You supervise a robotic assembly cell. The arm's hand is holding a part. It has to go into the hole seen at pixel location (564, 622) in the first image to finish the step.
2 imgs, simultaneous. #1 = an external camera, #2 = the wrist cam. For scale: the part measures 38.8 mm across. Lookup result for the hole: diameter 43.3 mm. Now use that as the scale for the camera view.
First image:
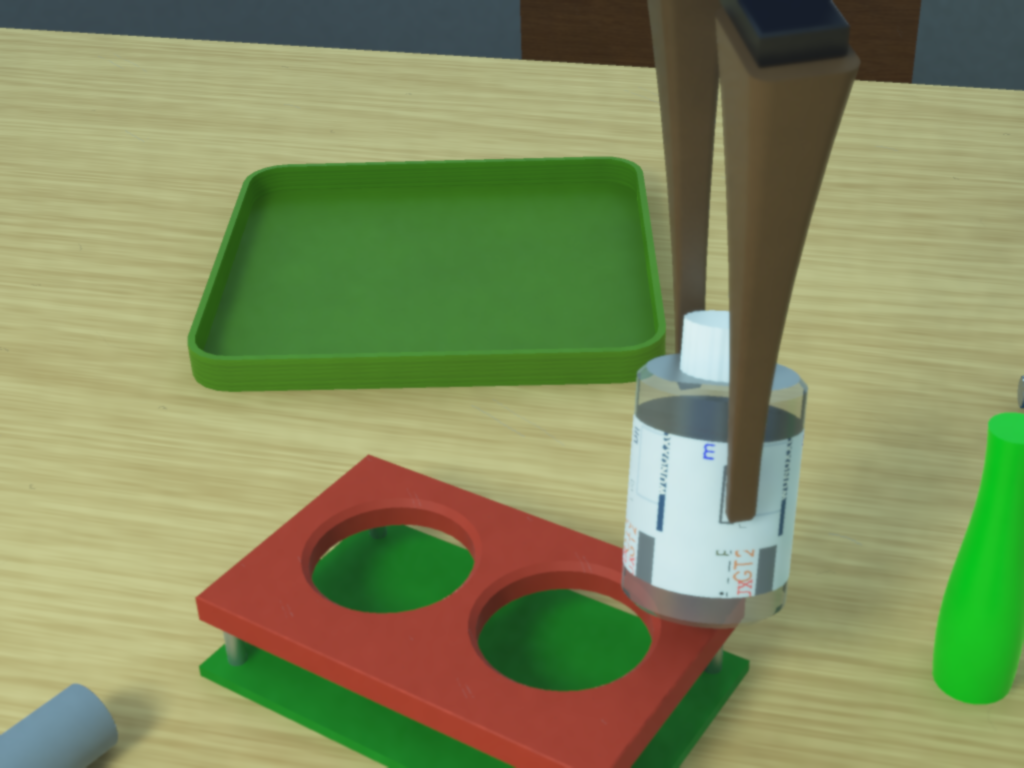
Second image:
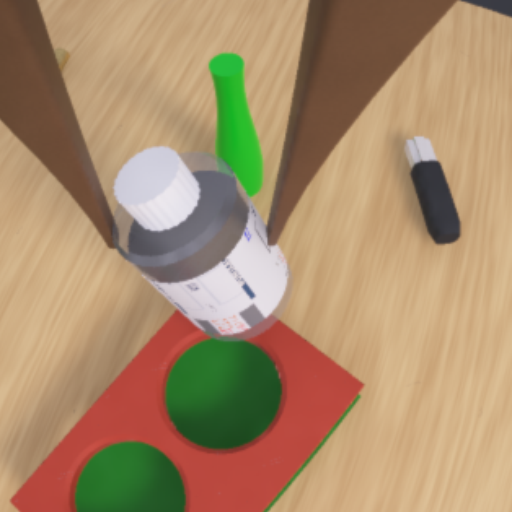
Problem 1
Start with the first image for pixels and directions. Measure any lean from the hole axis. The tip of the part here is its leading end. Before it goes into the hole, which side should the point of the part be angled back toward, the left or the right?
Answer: It should be angled back toward the right.

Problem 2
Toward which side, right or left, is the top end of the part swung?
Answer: right

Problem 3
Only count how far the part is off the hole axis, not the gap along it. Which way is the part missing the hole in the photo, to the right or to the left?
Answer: It's missing it to the right.

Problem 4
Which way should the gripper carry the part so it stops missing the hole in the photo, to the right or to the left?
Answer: It should carry it to the left.

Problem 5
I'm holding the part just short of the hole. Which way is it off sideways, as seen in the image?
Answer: Right.

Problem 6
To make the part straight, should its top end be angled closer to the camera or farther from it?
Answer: It should be angled closer to the camera.

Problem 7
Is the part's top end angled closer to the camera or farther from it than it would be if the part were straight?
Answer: It's angled farther from the camera.

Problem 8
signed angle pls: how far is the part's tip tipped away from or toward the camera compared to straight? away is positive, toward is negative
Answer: -18°

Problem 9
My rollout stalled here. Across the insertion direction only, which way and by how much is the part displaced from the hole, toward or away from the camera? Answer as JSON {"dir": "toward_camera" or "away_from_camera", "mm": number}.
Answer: {"dir": "toward_camera", "mm": 2}

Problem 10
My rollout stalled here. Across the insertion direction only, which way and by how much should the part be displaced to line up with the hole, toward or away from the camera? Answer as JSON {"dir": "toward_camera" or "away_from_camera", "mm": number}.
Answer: {"dir": "away_from_camera", "mm": 2}

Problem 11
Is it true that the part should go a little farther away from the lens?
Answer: Yes
